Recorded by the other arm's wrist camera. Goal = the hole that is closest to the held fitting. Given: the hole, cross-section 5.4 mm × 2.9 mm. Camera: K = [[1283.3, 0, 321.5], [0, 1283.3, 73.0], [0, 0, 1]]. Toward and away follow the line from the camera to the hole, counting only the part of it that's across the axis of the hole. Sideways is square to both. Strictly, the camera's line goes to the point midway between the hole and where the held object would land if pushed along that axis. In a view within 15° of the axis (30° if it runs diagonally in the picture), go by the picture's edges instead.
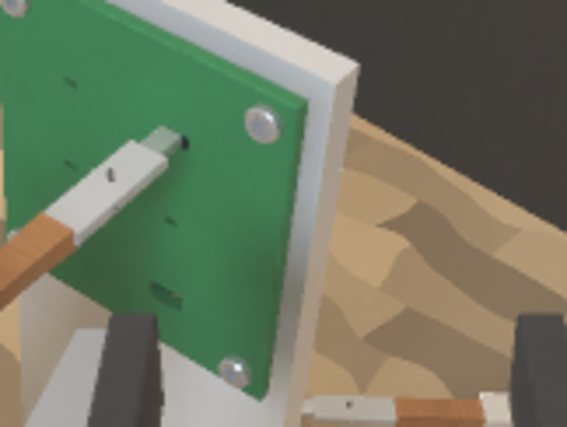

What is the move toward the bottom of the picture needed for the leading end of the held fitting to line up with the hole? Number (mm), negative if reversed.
0.9
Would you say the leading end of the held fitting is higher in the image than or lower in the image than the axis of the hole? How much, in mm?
higher, 0.9 mm
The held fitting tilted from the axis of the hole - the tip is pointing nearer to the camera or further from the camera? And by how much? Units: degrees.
nearer, 4°
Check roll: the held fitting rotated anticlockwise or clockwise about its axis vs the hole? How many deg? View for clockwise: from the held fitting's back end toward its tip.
Unclear from this view: probably between 31° clockwise and 14° anticlockwise. I'd look again from closer, or from another side.
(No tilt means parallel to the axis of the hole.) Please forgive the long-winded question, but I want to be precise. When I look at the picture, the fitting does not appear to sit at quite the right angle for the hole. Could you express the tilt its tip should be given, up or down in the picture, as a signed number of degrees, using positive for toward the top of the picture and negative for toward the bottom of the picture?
-2°
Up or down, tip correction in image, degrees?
Down 2°
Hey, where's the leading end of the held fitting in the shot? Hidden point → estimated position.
(171, 134)
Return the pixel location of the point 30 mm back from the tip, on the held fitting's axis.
(48, 239)
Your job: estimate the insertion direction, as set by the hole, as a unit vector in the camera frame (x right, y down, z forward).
[0.54, -0.44, 0.72]
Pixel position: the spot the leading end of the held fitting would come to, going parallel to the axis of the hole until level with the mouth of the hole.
(172, 134)
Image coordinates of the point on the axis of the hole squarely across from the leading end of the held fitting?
(174, 138)
